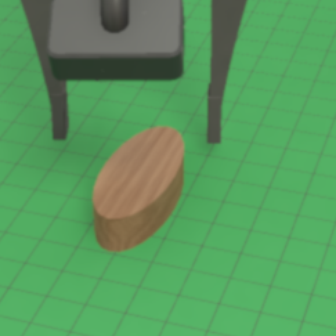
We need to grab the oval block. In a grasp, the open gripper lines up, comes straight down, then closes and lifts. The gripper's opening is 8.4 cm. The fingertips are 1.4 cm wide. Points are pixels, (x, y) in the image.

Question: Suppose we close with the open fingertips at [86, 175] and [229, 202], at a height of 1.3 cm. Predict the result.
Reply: It's held firmly, and lifts cleanly.
